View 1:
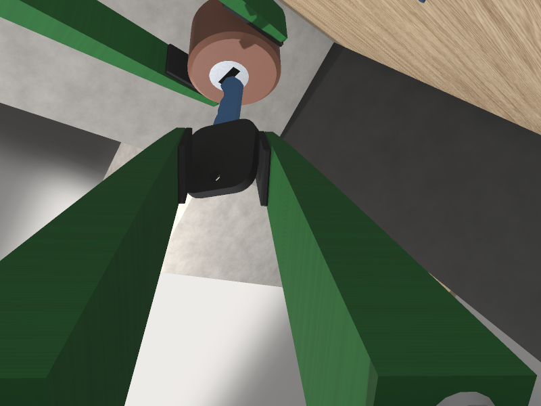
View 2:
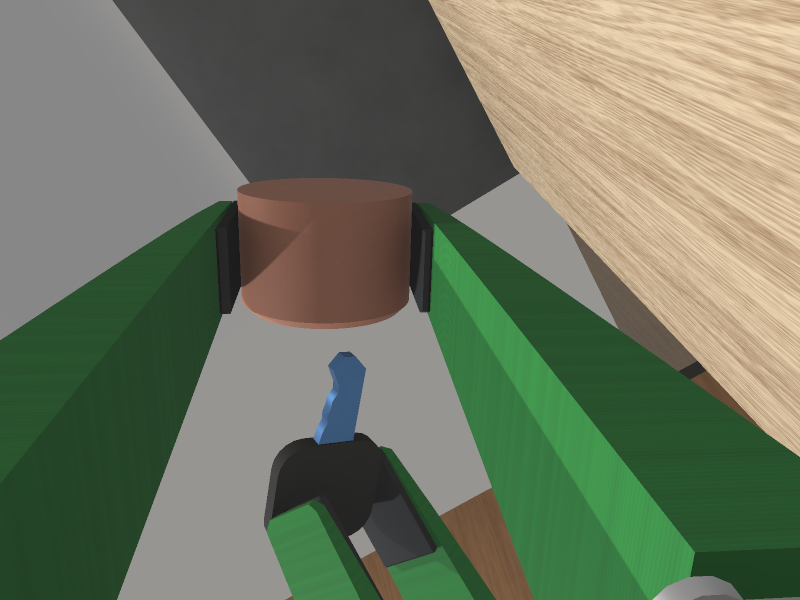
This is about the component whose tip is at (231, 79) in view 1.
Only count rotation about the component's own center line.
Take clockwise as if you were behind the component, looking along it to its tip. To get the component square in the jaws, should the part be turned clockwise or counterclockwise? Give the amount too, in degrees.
Clockwise, 29°
